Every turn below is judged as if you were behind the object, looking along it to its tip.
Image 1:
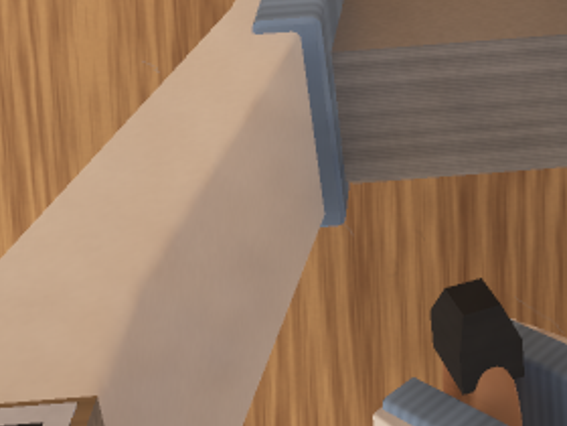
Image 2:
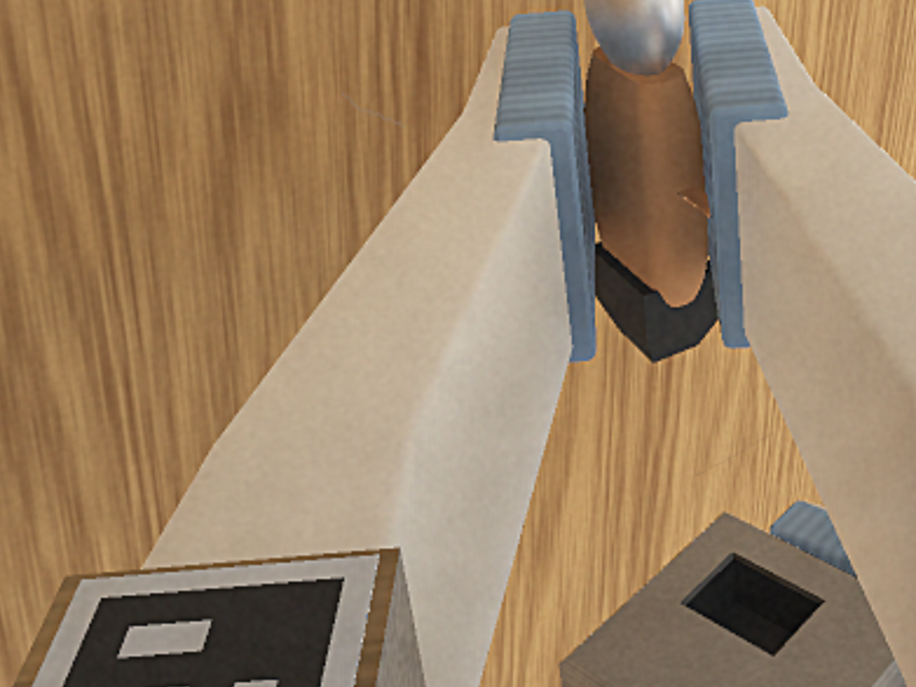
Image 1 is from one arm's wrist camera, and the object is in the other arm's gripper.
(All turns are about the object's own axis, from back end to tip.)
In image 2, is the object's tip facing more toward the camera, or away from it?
Away
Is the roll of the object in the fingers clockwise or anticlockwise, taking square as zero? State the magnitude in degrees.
Anticlockwise, 28 degrees
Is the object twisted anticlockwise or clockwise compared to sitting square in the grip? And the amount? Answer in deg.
Anticlockwise, 28 degrees
